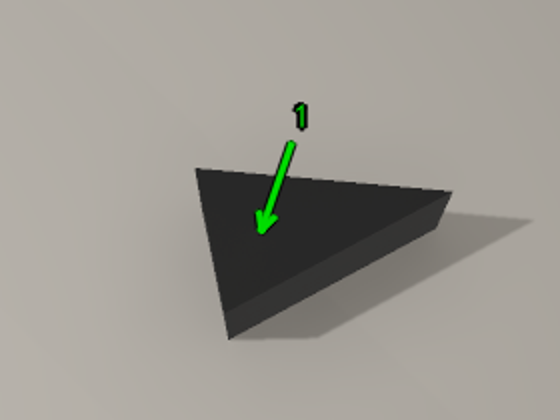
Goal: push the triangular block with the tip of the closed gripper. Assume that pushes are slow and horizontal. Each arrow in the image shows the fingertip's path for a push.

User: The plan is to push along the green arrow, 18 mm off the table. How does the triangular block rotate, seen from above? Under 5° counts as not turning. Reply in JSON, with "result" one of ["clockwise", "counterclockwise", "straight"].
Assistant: {"result": "counterclockwise"}
